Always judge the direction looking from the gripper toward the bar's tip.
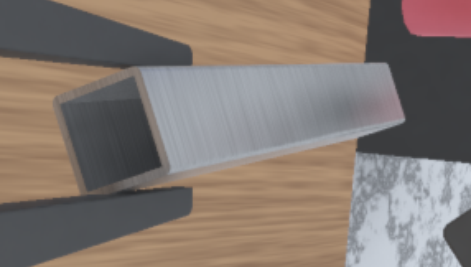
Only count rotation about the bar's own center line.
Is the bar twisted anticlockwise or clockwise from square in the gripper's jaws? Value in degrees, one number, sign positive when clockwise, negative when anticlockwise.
-17
